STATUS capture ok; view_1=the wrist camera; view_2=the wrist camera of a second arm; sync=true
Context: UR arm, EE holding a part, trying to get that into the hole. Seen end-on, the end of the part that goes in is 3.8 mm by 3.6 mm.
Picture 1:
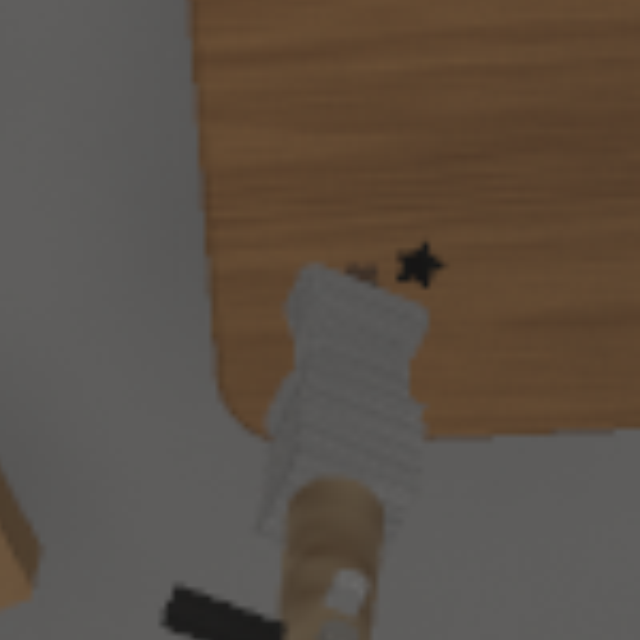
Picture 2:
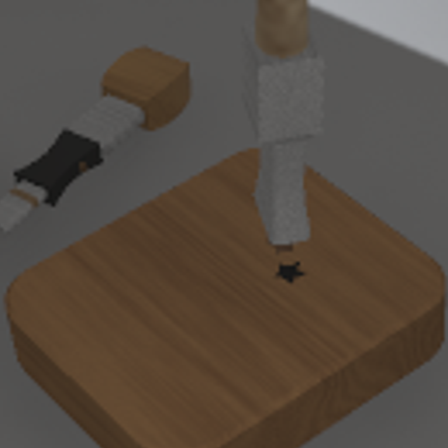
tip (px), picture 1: (360, 279)
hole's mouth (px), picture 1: (418, 265)
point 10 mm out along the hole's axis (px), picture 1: (423, 320)
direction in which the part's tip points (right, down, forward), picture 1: [0.01, -0.34, 0.94]
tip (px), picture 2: (282, 245)
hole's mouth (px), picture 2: (289, 272)
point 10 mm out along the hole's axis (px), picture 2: (286, 219)
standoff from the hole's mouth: 12 mm
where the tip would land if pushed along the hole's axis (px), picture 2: (285, 307)
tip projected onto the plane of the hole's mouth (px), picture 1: (359, 217)

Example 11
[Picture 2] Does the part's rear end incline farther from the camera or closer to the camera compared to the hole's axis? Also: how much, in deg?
3° closer

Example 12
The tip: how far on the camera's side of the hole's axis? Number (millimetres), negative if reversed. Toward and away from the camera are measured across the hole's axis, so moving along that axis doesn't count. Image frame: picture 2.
7

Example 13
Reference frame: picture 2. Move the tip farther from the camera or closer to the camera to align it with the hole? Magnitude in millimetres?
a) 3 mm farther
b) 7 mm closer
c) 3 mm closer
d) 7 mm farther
d

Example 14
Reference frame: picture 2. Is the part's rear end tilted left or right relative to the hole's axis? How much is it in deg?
2° right

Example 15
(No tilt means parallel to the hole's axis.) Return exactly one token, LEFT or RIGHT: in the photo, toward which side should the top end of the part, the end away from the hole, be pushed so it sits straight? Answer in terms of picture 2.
LEFT

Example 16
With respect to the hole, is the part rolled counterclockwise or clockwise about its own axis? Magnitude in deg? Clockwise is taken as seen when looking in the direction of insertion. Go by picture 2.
Hard to tell from this view: probably between 32° clockwise and 3° counterclockwise. A closer look or another angle would help.
